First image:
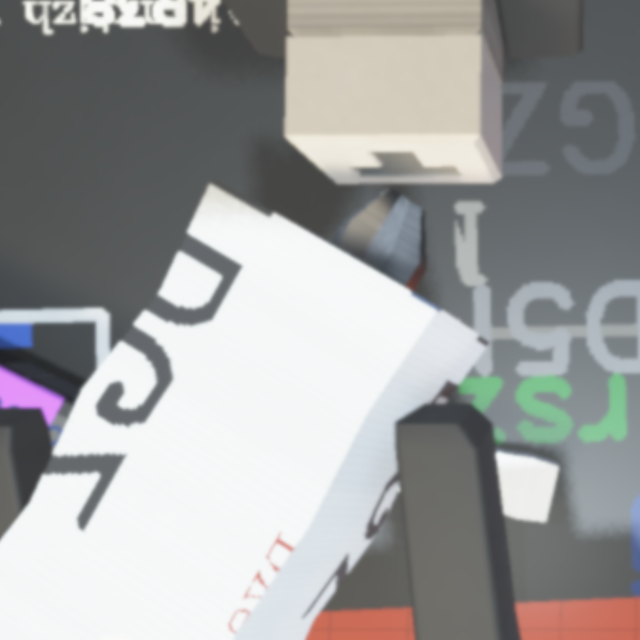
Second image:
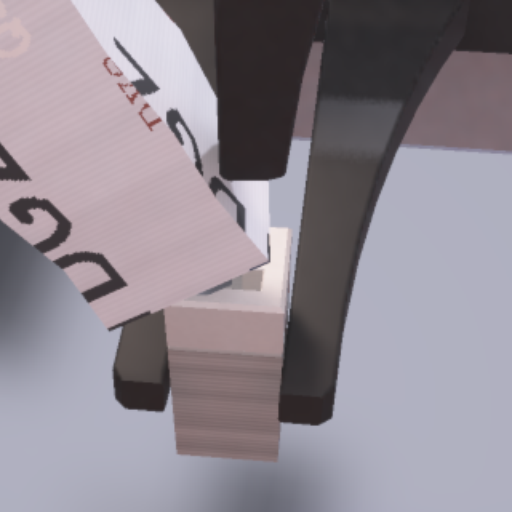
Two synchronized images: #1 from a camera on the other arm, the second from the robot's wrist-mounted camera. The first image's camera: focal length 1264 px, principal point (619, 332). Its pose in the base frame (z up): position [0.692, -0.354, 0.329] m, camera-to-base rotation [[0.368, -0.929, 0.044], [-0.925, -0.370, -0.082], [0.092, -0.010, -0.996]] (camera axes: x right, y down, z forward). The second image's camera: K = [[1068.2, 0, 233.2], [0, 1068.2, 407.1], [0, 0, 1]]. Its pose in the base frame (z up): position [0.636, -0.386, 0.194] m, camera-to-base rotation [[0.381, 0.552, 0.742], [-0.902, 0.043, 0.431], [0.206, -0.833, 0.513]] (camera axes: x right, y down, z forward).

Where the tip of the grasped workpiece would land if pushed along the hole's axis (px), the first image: (402, 177)
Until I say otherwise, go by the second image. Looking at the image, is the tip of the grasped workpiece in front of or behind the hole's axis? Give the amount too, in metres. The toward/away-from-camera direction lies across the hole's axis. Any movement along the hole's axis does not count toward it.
In front, 0.0033 m
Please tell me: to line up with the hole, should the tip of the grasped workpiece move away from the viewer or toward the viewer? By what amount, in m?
Away, 0.0033 m
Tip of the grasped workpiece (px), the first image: (402, 196)
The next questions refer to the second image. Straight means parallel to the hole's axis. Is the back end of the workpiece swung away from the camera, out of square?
Yes
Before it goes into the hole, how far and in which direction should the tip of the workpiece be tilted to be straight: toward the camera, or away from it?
4° away from the camera
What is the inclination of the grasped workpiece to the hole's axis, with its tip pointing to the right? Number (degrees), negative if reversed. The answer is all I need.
30
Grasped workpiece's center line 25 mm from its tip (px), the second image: (40, 59)
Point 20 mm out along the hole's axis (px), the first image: (395, 510)
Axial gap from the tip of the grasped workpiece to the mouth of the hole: 0.0012 m
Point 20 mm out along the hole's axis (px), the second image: (227, 73)
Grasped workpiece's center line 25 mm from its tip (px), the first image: (186, 555)
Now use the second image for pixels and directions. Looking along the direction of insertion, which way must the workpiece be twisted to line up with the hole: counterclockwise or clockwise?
clockwise
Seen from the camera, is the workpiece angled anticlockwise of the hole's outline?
Yes
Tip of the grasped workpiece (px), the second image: (219, 280)
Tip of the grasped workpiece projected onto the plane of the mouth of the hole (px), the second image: (219, 289)
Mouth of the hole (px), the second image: (229, 262)
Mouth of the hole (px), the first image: (400, 164)
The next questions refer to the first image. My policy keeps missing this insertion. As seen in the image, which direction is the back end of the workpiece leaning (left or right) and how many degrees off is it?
Left, 30 degrees
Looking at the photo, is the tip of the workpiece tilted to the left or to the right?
To the right.
